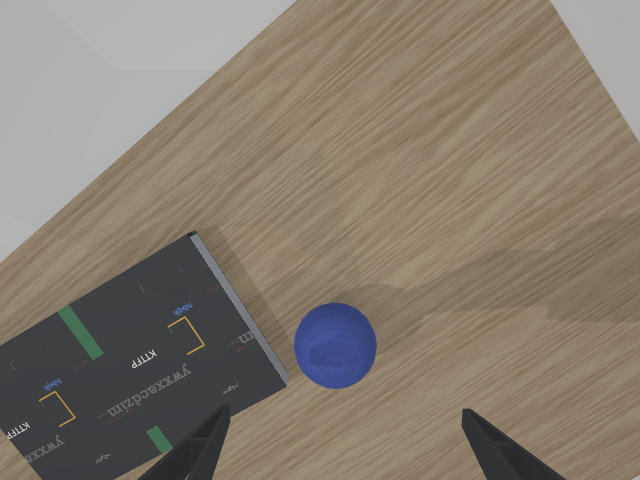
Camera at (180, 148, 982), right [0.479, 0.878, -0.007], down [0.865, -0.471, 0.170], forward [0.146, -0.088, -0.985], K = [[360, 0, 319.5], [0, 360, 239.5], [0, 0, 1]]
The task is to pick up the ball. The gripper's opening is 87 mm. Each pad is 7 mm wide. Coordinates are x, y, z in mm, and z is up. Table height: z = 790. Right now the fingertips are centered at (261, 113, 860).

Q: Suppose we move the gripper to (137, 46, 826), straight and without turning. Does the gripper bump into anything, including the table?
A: No.
